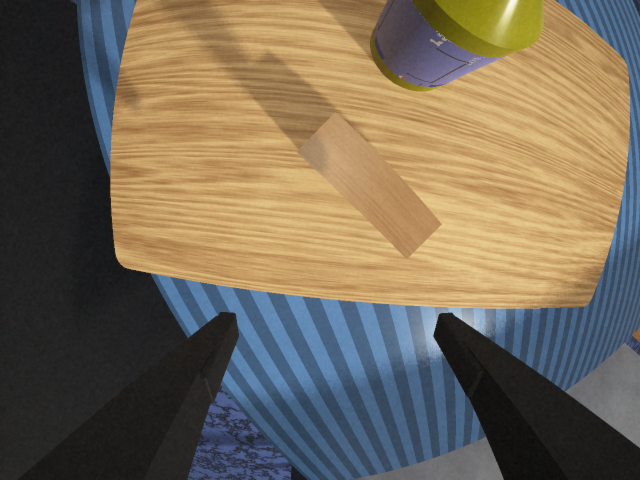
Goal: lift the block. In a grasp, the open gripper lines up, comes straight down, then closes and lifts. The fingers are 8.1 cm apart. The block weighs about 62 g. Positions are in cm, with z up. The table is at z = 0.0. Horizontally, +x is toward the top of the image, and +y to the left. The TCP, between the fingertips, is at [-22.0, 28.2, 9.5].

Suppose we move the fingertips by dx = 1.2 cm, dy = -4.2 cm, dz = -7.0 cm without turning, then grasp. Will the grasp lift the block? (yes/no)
no

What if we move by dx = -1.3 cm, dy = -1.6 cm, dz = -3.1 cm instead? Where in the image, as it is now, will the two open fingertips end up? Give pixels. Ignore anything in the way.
[286, 312] and [436, 310]

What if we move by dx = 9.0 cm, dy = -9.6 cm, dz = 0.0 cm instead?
[493, 97] and [605, 140]
